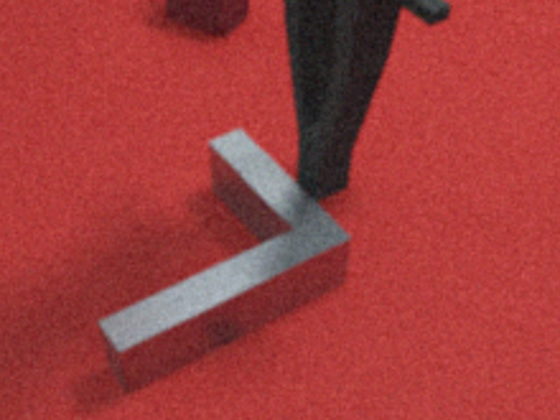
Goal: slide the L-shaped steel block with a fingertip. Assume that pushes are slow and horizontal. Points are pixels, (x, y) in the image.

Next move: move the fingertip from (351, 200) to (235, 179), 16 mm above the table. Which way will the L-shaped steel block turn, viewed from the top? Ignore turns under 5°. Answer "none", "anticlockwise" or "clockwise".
anticlockwise
